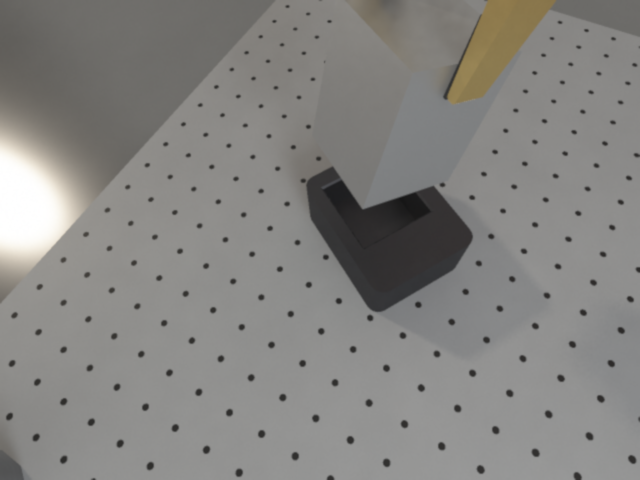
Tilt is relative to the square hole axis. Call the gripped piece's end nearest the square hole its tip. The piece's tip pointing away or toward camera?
toward
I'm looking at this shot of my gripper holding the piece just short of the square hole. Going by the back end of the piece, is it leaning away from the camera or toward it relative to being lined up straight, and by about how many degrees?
Away from the camera, 11°
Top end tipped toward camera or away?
away
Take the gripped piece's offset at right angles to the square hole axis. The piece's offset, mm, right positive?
-1.0 mm
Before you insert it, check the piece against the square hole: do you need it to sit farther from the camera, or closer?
Farther
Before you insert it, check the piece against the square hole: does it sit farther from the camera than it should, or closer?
Closer
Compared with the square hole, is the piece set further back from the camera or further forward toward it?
Further forward
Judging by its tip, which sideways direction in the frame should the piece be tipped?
Right
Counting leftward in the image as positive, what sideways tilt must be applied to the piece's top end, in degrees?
9°
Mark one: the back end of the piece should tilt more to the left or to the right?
left
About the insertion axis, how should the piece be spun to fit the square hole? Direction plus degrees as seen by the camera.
CCW 3°
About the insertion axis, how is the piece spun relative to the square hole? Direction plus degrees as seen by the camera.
CW 3°
